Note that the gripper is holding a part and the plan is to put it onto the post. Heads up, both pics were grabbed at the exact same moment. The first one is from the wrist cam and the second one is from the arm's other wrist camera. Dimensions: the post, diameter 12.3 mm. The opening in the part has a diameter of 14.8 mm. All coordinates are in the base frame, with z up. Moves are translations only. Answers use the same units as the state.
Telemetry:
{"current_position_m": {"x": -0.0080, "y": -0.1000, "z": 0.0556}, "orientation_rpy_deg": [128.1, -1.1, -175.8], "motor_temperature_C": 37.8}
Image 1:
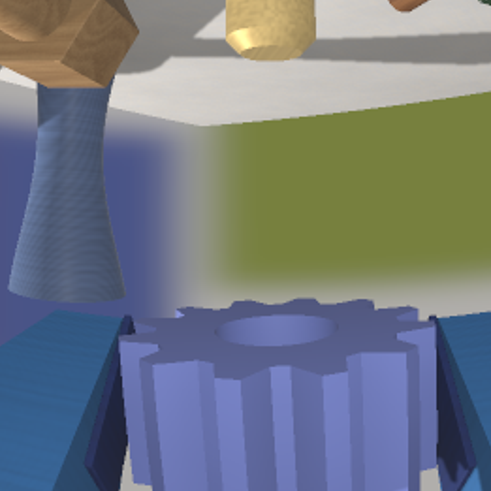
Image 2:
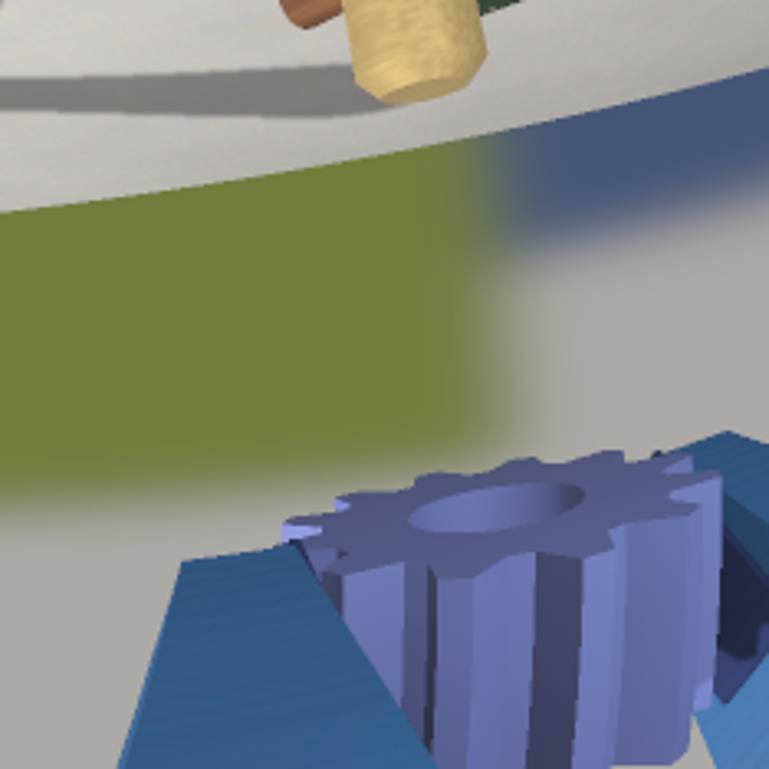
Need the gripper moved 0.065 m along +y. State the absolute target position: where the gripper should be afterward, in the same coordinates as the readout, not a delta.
{"x": -0.0080, "y": -0.0350, "z": 0.0556}
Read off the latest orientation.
[128.1, -1.1, -175.8]
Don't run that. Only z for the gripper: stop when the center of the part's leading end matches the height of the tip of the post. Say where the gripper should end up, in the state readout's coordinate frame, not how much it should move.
{"x": -0.0080, "y": -0.1000, "z": 0.0200}
